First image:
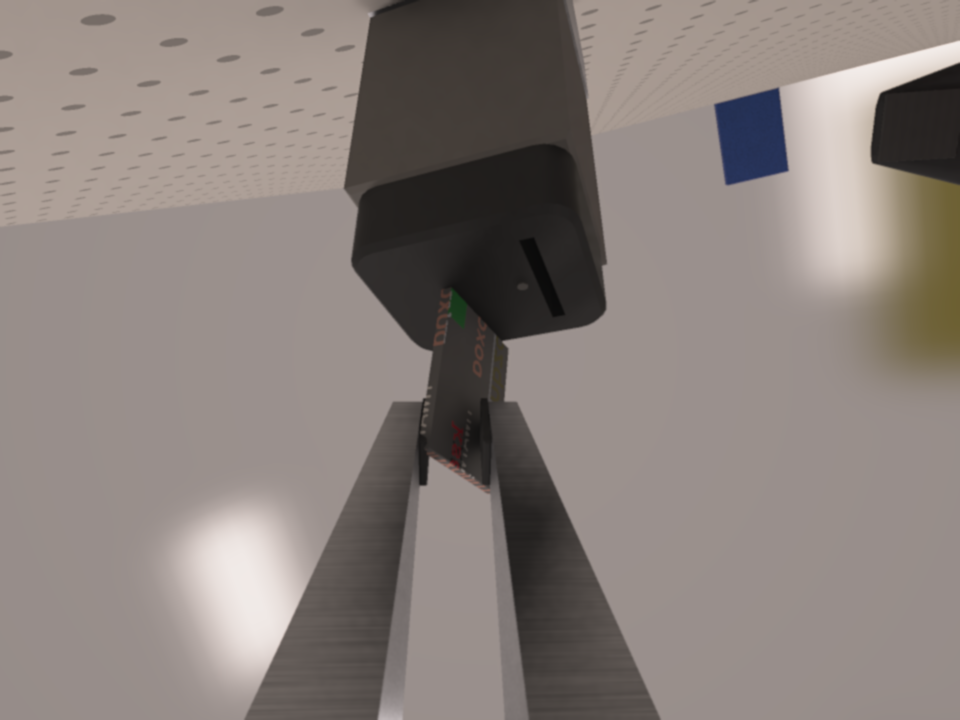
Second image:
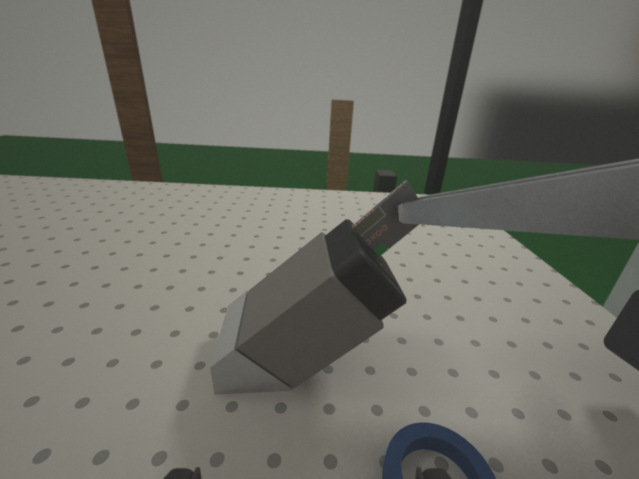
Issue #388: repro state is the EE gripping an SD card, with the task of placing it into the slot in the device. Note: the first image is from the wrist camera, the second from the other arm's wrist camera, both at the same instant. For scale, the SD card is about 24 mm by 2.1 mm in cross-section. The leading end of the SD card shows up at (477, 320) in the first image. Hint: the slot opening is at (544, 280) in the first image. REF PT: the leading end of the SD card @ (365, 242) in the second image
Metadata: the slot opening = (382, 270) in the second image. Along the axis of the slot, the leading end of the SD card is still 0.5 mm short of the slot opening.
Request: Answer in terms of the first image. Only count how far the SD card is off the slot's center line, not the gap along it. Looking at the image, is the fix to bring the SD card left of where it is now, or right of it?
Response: The fix is to bring it right.

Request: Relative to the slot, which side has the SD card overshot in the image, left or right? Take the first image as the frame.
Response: Left

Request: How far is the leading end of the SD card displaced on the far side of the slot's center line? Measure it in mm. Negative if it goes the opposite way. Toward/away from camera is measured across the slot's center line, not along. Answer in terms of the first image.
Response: 12

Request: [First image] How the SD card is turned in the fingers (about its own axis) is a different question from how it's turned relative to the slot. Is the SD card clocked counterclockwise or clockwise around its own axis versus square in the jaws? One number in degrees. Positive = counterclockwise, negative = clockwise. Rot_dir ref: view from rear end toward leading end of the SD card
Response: 31

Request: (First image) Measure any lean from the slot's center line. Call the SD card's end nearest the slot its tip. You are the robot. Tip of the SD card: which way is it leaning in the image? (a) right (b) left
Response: a

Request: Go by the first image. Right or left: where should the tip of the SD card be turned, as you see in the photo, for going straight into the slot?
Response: left

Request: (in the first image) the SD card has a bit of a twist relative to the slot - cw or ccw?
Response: ccw

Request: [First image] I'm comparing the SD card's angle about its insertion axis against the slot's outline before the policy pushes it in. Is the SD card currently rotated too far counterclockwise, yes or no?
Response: Yes.
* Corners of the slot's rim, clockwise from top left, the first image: (518, 240), (534, 236), (565, 315), (552, 317)
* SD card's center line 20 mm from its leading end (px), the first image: (467, 411)
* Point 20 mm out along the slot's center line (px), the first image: (549, 375)
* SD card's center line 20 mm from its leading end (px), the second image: (398, 215)
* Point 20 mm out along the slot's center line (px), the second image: (419, 243)
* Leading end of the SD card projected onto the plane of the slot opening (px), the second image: (365, 242)
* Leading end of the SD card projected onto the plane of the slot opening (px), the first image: (477, 318)

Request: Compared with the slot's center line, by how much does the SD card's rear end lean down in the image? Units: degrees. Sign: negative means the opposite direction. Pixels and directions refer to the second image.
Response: -3

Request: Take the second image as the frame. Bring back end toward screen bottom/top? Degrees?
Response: Toward screen bottom, 3°
